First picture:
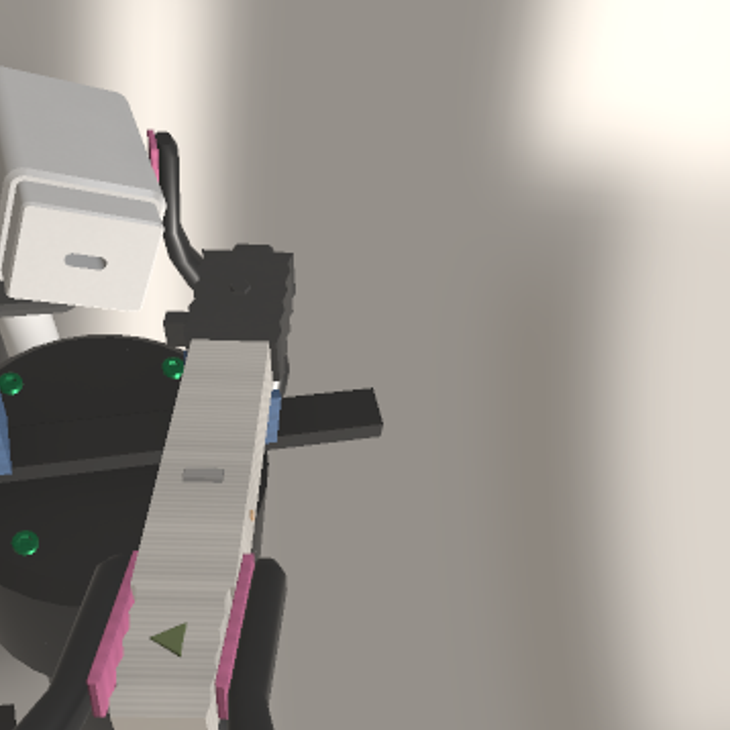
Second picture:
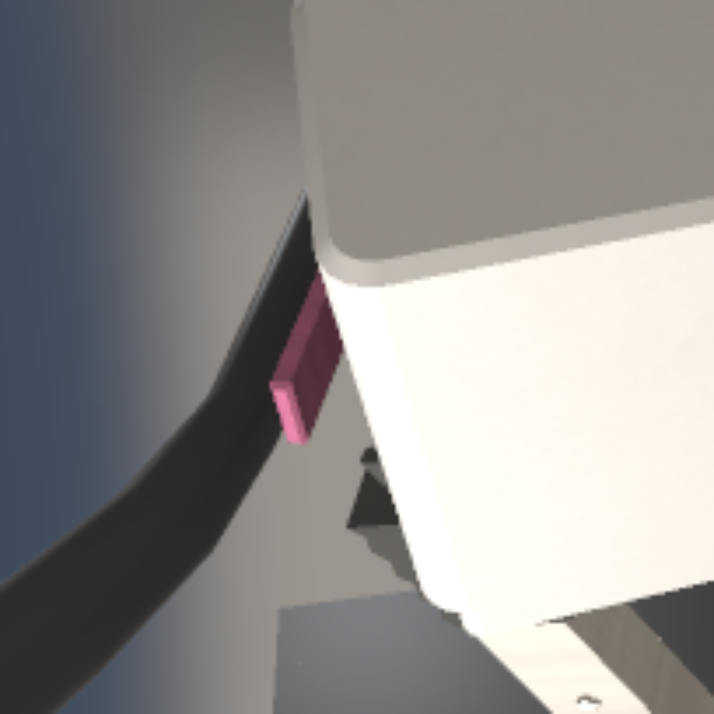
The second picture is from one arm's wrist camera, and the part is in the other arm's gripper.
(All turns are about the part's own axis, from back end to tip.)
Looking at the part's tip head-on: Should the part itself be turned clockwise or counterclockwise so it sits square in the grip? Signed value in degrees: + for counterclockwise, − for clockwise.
0
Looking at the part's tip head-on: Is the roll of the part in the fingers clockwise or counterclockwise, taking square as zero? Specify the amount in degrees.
0°
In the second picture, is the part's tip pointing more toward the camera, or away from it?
Toward
